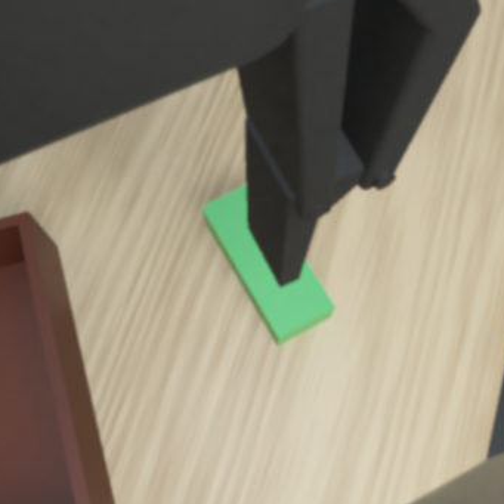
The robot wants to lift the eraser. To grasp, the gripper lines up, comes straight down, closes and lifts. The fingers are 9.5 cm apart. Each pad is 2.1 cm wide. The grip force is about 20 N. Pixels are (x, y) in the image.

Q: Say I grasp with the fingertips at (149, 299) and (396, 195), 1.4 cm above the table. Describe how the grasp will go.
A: The fingers miss it, and close on air.
